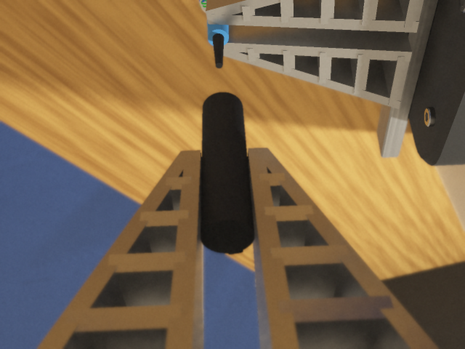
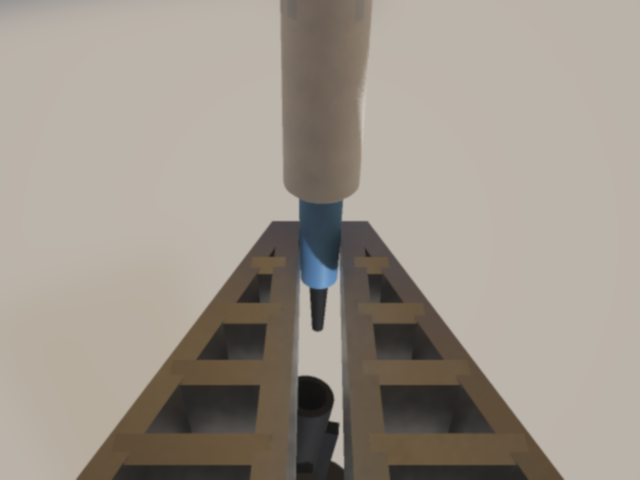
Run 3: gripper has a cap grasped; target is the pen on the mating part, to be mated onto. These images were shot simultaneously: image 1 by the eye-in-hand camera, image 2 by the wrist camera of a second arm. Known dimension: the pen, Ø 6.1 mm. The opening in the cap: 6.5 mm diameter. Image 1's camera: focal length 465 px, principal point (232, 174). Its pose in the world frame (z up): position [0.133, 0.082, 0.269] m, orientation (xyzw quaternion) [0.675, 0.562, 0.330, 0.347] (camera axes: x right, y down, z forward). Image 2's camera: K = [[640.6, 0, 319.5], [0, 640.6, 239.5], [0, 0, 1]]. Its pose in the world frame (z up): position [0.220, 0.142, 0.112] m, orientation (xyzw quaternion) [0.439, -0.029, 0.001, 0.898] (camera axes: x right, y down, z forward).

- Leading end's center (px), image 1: (222, 108)
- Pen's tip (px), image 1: (219, 65)
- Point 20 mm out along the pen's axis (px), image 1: (221, 125)
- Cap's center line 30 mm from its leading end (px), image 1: (226, 209)
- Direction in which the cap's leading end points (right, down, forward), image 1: [-0.04, -0.70, 0.71]
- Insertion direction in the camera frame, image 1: [-0.04, -0.80, 0.60]
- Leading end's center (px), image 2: (308, 394)
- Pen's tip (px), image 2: (317, 327)
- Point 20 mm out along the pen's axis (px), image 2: (315, 406)
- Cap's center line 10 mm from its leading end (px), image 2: (300, 430)
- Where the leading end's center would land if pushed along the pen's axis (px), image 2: (309, 330)
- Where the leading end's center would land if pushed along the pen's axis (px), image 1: (220, 61)
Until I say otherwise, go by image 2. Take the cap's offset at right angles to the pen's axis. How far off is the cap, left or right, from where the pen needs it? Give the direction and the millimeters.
1 mm left
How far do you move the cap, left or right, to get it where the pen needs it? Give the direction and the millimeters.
1 mm right
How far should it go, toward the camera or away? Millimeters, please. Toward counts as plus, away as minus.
-1 mm
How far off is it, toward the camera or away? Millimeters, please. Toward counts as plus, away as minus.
+1 mm
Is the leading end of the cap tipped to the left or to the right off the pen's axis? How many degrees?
Right, 8.4°
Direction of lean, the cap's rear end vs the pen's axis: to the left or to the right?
Left
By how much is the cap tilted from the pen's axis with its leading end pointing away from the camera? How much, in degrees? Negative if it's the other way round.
1.2
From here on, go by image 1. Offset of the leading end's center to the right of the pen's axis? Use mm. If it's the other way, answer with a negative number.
0
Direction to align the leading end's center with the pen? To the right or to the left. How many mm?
0 mm
